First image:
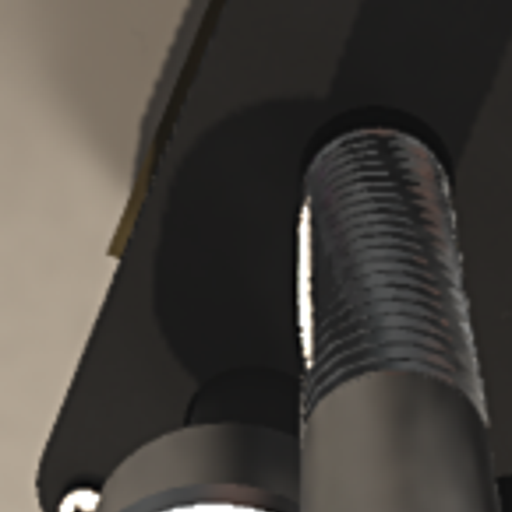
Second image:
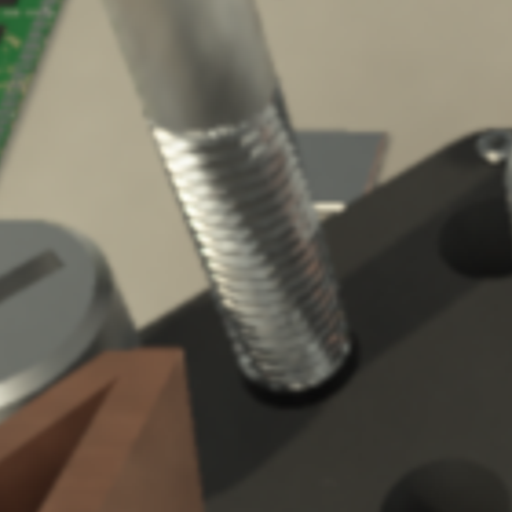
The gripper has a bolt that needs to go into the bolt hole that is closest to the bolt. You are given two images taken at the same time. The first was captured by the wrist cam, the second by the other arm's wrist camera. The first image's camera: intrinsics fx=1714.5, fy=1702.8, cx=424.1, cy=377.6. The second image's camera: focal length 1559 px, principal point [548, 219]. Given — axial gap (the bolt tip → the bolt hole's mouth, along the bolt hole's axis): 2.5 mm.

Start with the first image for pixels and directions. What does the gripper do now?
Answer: Tilt the bolt's back end 4° left and 3° to the near side, pivoting on its tip. Then guide it straight in.
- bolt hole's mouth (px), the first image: [376, 180]
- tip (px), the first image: [375, 191]
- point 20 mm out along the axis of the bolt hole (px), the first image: [369, 280]
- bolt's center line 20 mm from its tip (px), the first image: [384, 311]
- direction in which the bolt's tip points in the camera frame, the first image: [-0.06, -0.52, 0.85]
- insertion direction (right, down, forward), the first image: [0.00, -0.46, 0.89]
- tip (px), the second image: [295, 345]
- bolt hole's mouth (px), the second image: [300, 361]
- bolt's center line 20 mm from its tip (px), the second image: [253, 221]
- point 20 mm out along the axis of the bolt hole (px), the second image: [257, 227]
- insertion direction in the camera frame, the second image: [0.09, 0.71, 0.70]
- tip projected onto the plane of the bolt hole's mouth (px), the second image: [300, 361]
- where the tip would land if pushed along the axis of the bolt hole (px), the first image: [376, 180]
